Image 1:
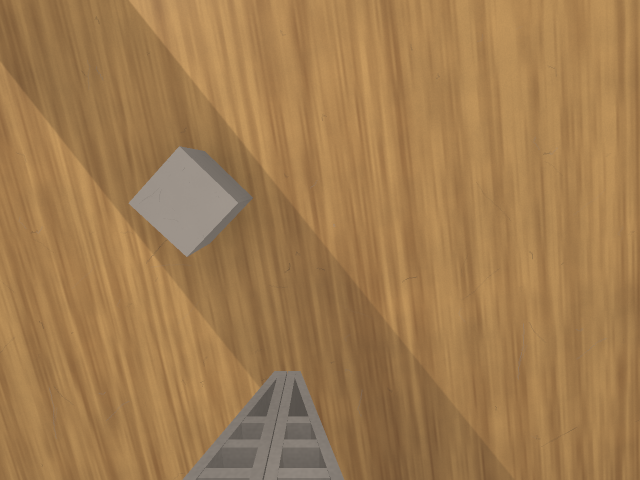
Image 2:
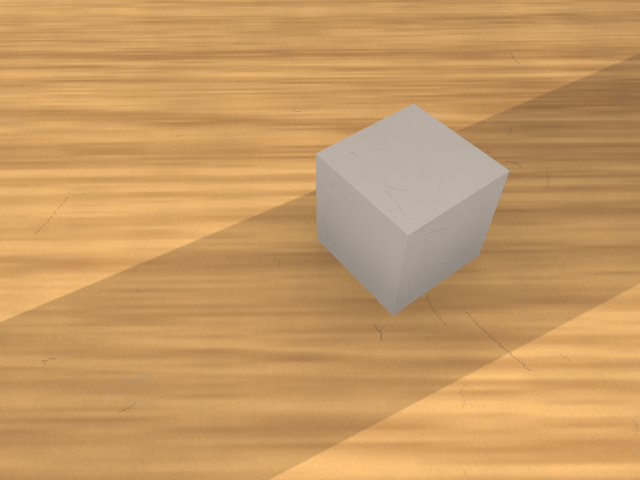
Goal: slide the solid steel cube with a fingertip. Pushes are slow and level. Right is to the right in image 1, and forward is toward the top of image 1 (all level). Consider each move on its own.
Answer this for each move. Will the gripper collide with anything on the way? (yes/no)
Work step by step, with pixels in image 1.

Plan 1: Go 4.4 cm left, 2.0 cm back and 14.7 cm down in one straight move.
Path of the gripper's tip: [288, 391] to [243, 288]
Height above the table: 15.8 cm to 1.1 cm
Nothing is in the way.
Answer: no

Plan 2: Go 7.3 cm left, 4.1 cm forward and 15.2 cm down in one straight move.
Path of the gripper's tip: [288, 391] to [194, 192]
Height above the table: 15.8 cm to 0.7 cm
After 13.5 cm, a finger hits the solid steel cube at [208, 203].
Answer: yes

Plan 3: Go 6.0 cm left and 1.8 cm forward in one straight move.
Path of the gripper's tip: [288, 391] to [37, 321]
Height above the table: 15.8 cm to 15.8 cm
Nothing is in the way.
Answer: no
